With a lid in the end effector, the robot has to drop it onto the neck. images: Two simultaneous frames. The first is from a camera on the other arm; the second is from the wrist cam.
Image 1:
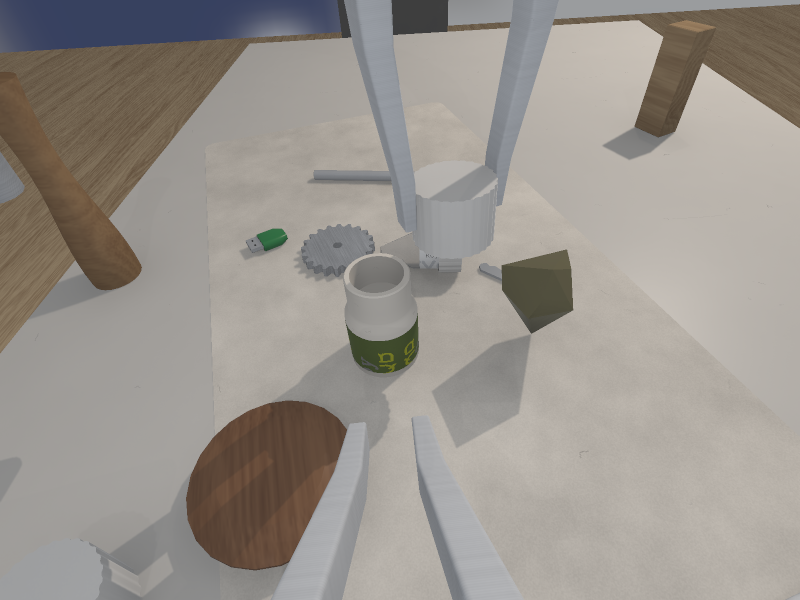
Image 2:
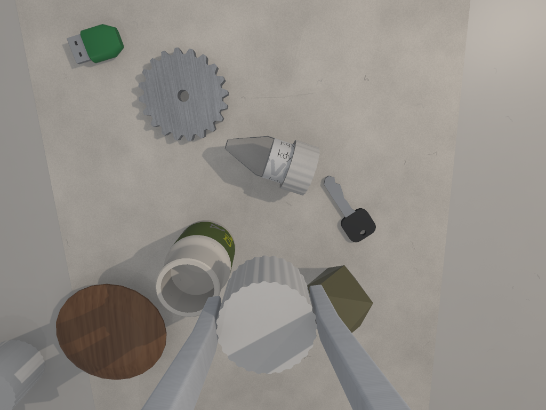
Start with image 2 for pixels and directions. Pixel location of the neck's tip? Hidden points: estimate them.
(187, 289)

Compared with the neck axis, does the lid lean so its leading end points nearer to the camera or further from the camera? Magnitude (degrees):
further, 3°

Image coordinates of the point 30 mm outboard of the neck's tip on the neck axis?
(171, 323)

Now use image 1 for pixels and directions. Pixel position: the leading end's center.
(452, 234)

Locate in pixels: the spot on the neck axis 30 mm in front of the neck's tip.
(370, 223)

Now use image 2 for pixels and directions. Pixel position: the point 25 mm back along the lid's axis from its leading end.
(266, 322)

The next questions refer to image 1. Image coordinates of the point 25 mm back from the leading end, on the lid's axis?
(452, 188)

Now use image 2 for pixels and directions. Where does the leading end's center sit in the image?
(266, 294)

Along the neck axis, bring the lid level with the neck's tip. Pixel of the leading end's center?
(266, 283)

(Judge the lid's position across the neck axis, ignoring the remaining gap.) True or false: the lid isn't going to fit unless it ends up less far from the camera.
False

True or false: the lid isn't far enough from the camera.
True

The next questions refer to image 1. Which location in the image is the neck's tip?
(376, 273)

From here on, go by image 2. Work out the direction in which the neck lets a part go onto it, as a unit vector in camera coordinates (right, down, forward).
[-0.03, -0.23, 0.97]

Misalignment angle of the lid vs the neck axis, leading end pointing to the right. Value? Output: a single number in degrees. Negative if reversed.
1

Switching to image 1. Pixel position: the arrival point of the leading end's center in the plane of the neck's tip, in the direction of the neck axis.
(452, 252)

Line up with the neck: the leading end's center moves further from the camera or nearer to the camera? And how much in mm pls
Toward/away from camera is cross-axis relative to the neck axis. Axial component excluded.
nearer, 13.9 mm
